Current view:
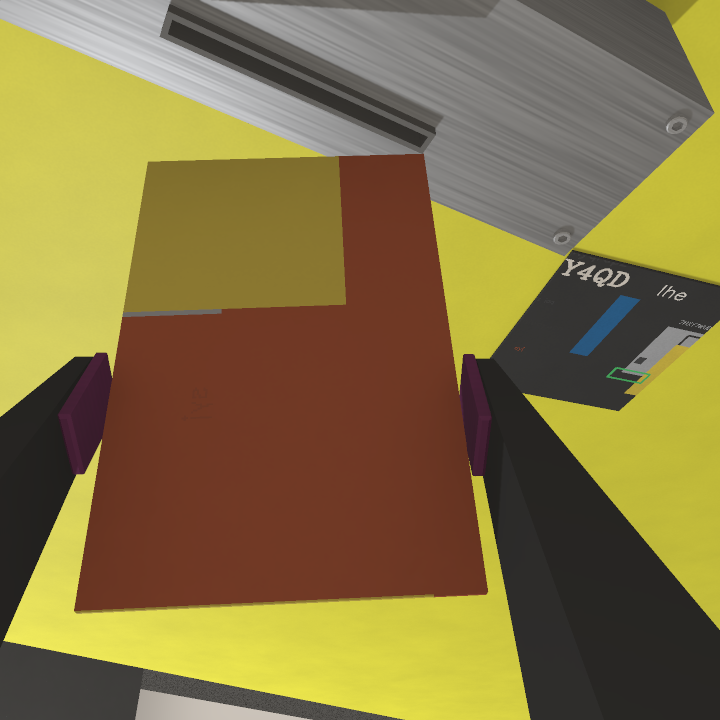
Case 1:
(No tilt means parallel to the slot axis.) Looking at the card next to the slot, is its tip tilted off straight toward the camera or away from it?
Its tip is tilted off toward the camera.
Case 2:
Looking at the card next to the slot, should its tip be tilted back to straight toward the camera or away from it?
Its tip should be tilted back away from the camera.
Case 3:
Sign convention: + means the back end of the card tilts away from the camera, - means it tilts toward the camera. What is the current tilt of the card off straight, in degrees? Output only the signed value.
+3
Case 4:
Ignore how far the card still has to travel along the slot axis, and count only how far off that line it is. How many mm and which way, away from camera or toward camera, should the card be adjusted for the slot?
5.9 mm toward the camera.
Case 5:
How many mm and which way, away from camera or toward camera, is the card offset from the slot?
5.9 mm away from the camera.
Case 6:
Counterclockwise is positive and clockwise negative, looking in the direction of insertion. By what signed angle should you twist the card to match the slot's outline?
-27°
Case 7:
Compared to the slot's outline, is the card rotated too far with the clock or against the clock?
against
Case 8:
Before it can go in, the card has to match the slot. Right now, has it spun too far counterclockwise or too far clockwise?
counterclockwise
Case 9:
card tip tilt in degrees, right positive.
-3
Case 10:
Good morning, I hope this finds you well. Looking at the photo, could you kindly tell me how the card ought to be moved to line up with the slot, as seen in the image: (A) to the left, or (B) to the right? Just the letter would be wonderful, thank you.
B
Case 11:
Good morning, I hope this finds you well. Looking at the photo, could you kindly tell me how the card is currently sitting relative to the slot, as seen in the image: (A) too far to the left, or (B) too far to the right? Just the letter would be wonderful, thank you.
A
